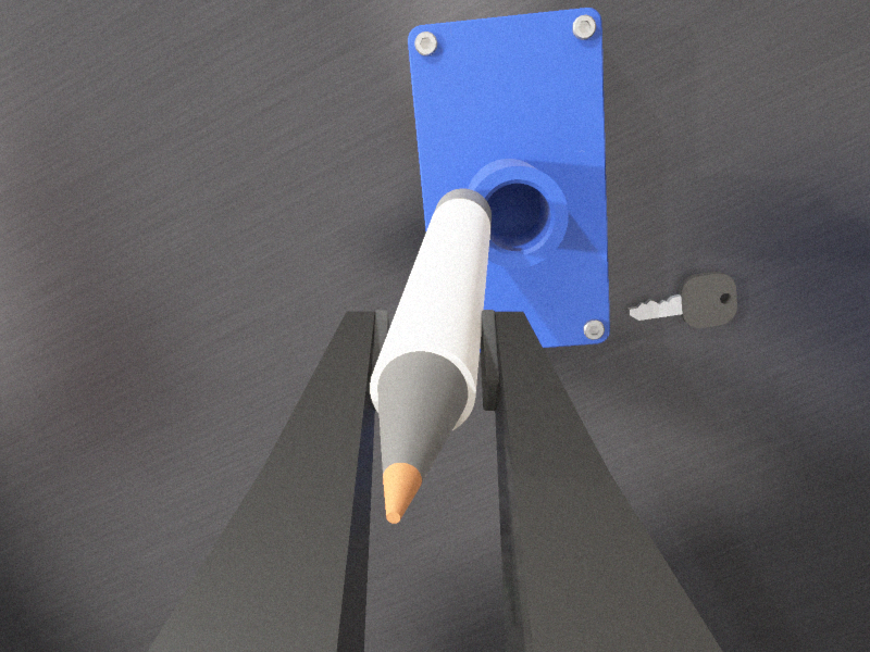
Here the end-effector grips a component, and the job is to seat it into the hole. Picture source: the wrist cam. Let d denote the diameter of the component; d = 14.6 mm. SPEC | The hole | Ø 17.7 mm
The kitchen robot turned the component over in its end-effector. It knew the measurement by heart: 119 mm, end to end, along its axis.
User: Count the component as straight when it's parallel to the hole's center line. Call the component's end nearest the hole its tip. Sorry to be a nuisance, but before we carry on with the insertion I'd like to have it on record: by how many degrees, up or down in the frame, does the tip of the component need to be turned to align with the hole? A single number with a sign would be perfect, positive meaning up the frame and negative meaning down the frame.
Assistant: -8°
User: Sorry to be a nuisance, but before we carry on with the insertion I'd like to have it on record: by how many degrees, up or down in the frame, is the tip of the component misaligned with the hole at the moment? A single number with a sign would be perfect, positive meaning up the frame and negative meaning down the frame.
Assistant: +8°
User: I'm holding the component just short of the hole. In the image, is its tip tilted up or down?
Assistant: Up
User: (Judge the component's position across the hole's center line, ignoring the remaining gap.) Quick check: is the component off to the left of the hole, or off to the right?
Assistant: It's off to the left.
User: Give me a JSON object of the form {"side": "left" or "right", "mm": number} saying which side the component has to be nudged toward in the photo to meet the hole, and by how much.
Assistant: {"side": "right", "mm": 13.9}
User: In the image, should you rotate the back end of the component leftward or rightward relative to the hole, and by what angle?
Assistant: Rightward, 3°
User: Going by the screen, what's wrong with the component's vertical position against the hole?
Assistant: It's high
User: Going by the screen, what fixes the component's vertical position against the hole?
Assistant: Bring it lower
